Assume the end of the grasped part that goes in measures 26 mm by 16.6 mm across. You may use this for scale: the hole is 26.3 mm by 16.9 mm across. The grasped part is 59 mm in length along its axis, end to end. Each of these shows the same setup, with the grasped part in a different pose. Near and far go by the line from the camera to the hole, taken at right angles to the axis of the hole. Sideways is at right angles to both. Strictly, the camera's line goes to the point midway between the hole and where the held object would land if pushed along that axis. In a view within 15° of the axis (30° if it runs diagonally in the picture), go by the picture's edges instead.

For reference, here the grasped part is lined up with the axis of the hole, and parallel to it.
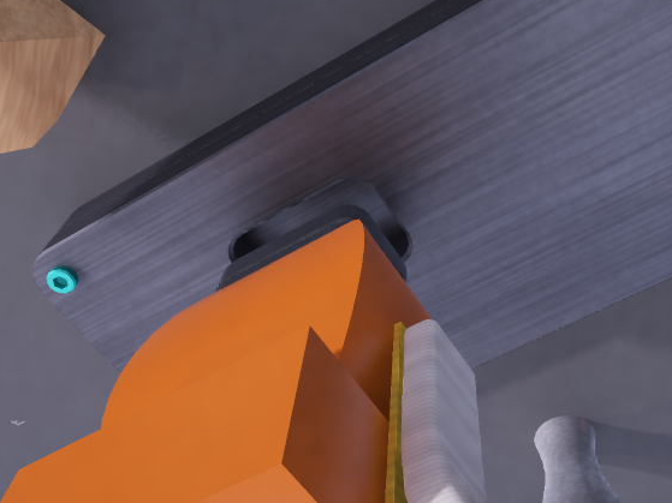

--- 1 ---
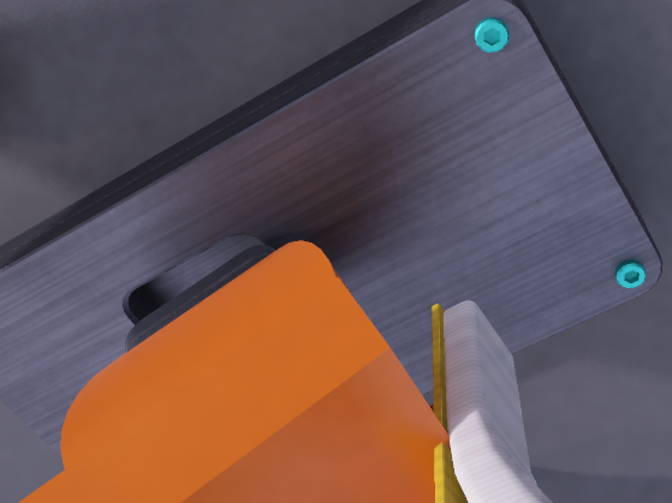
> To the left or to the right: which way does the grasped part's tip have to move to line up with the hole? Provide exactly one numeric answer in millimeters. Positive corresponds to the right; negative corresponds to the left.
-2.1
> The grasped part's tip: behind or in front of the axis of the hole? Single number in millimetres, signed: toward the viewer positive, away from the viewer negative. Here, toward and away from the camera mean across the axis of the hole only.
1.4
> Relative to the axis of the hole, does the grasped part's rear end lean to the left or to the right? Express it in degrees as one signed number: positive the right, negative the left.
16
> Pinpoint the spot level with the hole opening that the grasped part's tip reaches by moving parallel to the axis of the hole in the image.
(229, 301)
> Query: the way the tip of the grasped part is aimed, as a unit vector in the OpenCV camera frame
[-0.37, -0.21, 0.90]

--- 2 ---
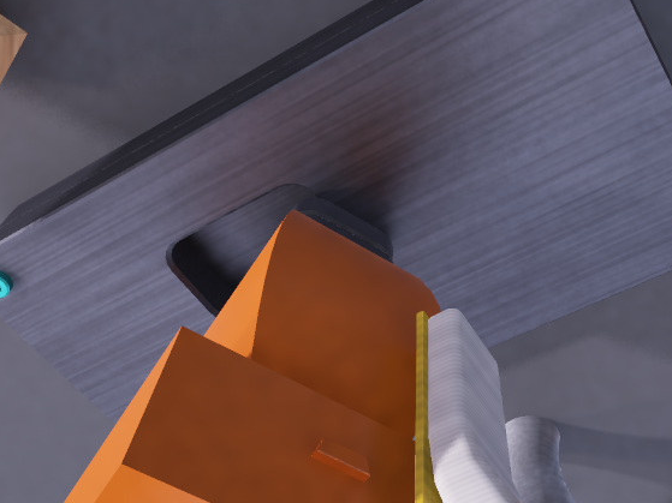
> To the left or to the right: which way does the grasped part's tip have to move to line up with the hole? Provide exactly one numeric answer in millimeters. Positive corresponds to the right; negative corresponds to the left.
-8.0
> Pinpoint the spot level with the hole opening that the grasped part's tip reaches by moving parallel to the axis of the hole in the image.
(312, 269)
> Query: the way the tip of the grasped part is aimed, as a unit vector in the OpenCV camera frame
[0.00, -0.42, 0.91]

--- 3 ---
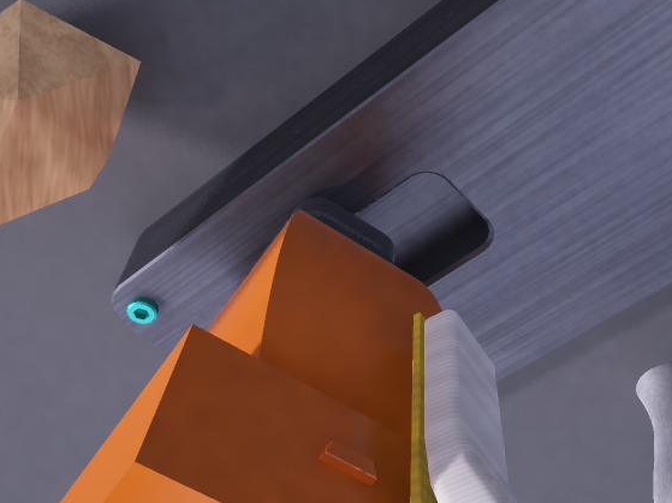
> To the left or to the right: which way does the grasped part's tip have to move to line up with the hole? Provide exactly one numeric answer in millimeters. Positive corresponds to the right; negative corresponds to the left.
12.9
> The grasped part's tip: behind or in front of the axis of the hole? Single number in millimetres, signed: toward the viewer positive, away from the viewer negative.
-4.8
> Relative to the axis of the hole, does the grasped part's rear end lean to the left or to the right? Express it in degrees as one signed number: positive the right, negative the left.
-2
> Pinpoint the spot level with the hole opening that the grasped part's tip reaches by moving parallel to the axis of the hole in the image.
(313, 266)
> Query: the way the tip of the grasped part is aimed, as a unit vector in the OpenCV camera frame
[0.00, -0.42, 0.91]

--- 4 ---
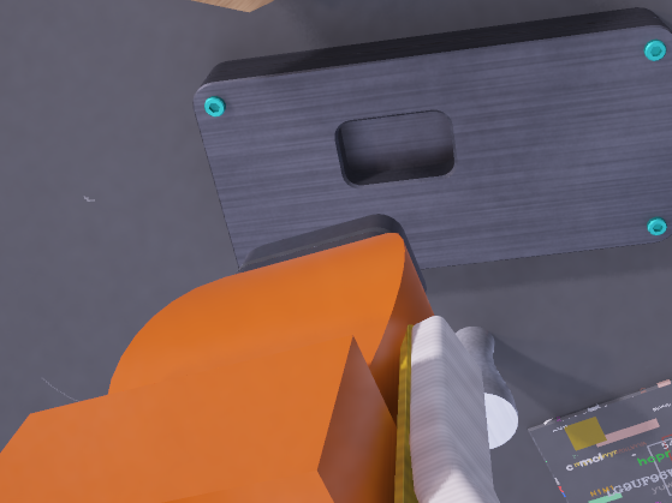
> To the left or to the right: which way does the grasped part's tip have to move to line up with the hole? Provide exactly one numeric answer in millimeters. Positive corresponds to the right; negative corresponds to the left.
8.4
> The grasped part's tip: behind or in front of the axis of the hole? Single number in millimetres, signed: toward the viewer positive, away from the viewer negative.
9.5
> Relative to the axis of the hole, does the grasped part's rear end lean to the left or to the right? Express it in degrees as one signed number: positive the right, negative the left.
-5
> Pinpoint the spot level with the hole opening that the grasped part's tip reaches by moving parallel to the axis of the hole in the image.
(364, 109)
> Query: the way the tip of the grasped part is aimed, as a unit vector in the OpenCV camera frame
[0.09, -0.39, 0.91]

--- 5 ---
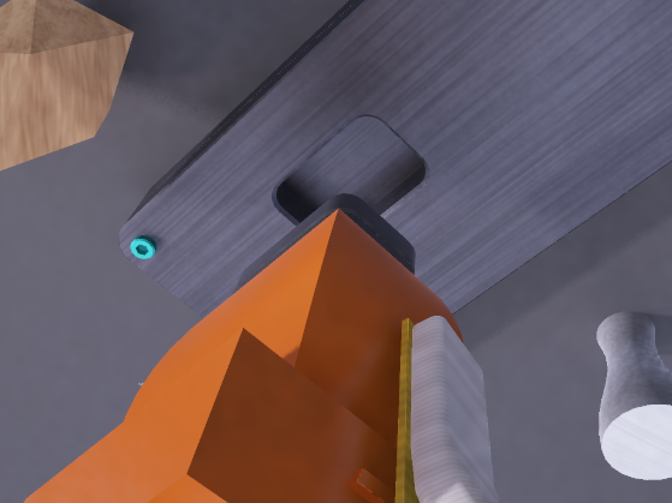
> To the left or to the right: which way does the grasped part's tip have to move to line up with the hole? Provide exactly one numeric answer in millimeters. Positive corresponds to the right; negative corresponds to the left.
0.1
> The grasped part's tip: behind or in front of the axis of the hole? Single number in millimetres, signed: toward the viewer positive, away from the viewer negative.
0.0
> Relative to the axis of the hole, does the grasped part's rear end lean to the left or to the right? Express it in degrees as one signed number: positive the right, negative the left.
0
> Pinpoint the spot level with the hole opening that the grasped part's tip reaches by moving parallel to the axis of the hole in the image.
(348, 185)
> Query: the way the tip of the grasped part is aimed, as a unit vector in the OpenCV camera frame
[0.05, -0.45, 0.89]

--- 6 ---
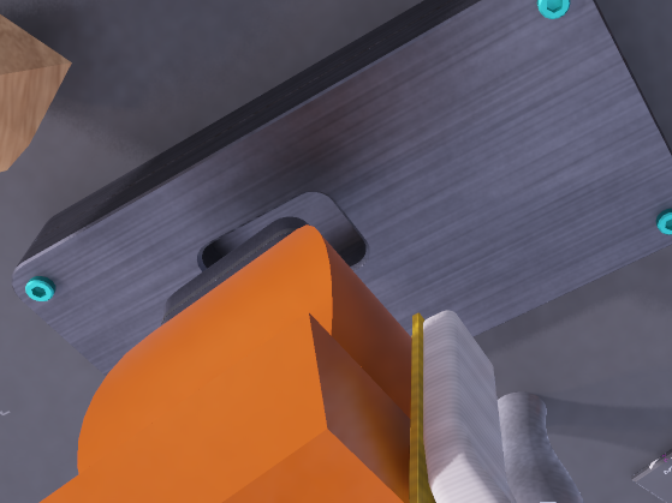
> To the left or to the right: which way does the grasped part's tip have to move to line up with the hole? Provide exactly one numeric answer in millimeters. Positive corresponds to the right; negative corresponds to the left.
2.9
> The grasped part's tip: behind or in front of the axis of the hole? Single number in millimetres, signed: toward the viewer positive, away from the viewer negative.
3.4
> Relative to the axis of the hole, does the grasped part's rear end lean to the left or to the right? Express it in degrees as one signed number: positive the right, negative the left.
9
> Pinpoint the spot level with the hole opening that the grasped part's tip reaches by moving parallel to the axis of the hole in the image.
(270, 237)
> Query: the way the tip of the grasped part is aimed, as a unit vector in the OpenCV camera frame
[-0.22, -0.36, 0.90]

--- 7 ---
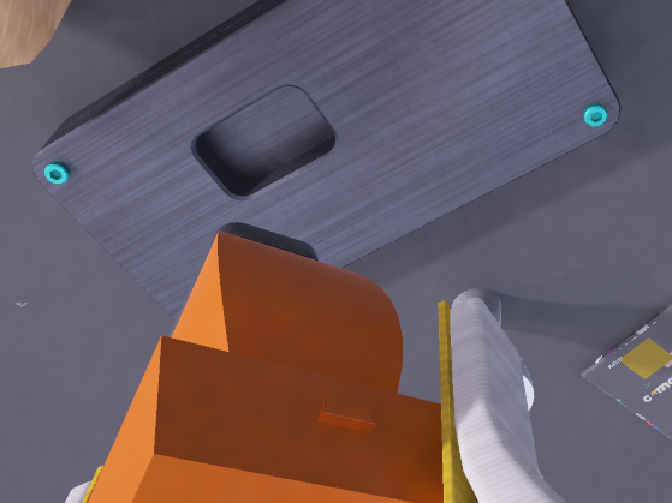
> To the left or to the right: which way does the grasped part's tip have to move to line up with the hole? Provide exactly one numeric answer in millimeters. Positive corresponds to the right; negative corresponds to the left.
-3.3
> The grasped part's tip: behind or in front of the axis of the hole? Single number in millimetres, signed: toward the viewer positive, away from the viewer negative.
-3.1
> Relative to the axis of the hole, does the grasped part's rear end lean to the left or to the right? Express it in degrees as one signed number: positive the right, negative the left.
10
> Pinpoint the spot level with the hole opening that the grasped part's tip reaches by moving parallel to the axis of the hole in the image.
(277, 161)
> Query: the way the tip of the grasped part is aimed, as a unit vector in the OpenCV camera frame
[-0.27, -0.33, 0.91]
